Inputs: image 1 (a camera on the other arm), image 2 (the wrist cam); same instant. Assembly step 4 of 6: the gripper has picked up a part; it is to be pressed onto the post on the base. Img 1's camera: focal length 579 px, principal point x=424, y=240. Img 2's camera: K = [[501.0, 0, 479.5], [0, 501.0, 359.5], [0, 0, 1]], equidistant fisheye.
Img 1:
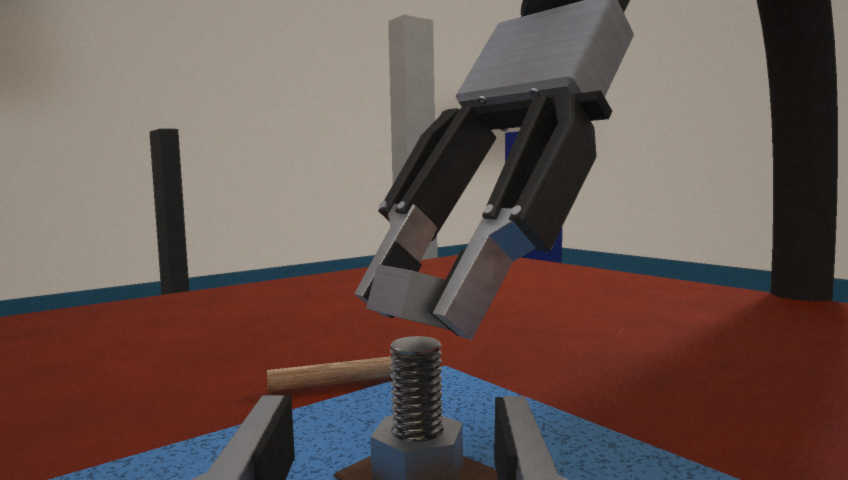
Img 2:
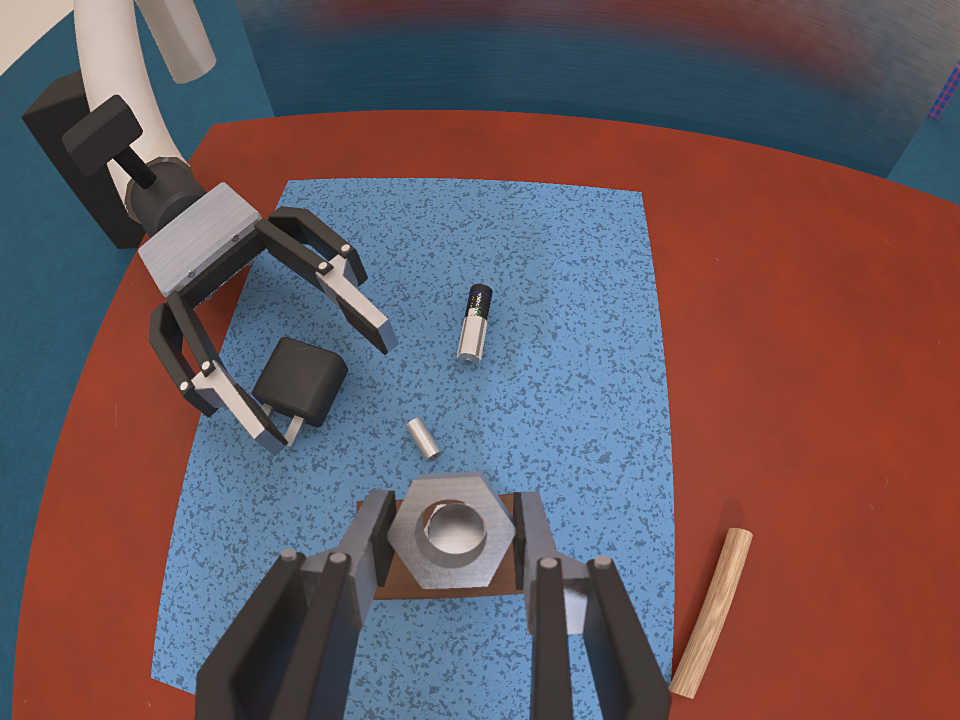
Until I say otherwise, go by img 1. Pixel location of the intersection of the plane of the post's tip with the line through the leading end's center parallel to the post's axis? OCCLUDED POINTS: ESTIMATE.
x=413, y=343
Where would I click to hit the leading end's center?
x=412, y=320
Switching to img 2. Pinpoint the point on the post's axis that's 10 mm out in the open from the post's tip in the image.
x=455, y=526
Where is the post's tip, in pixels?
x=456, y=530
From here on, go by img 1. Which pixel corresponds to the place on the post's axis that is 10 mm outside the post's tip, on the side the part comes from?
x=415, y=321
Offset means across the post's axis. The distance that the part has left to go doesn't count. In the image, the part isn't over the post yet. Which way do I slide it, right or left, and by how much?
Right, 1.1 mm
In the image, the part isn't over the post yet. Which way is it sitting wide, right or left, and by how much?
Left, 1.1 mm
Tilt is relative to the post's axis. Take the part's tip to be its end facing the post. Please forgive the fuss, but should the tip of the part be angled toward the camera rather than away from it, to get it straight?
No
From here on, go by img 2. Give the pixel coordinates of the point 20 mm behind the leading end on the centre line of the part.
x=450, y=534
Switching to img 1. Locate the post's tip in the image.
x=415, y=342
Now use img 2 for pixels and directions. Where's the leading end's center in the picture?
x=454, y=522
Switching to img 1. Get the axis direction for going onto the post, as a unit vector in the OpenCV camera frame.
[0.02, 0.99, 0.12]
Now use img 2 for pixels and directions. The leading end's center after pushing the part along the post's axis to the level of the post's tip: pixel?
x=456, y=527
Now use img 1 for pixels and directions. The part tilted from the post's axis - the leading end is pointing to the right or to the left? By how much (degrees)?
Left, 15°
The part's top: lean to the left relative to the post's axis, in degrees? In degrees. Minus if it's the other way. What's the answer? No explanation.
-15
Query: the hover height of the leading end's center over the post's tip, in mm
10.8 mm
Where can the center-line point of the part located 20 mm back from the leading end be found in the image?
x=423, y=277
